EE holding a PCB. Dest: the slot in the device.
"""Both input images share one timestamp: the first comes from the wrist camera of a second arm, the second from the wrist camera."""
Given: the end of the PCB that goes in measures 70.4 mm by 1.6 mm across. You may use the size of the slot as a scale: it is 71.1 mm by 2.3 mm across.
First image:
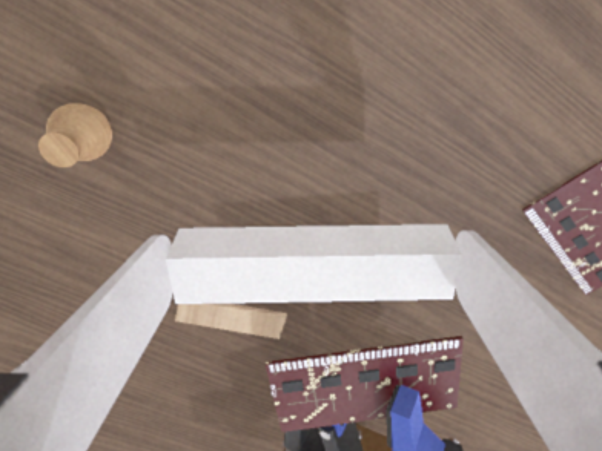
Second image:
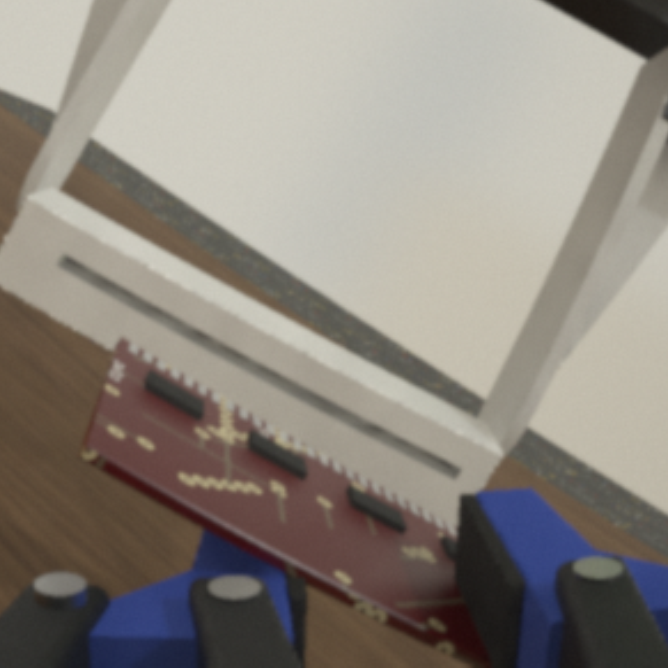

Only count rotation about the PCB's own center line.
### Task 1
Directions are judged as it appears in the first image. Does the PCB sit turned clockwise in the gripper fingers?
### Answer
No
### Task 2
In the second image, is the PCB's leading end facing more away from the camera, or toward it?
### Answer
Away
